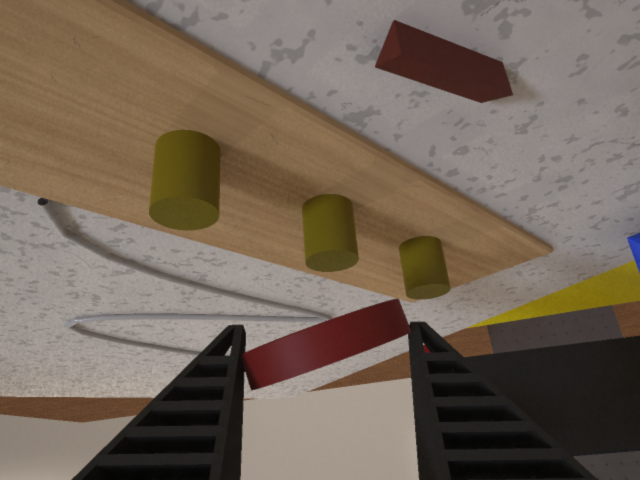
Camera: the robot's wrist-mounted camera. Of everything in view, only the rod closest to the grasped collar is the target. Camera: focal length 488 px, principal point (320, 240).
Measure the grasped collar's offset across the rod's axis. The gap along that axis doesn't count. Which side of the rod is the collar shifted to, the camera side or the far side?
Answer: The camera side, 2.4 mm.
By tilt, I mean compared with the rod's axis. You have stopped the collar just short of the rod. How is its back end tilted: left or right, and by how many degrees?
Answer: Right, 14.9°
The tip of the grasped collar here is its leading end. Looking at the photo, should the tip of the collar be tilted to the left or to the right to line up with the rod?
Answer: To the right.
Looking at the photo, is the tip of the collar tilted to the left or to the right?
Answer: To the left.
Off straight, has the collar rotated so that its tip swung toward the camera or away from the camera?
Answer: Toward the camera
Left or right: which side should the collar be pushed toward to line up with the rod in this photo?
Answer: right
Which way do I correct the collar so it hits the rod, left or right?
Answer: right
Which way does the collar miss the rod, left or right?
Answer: left
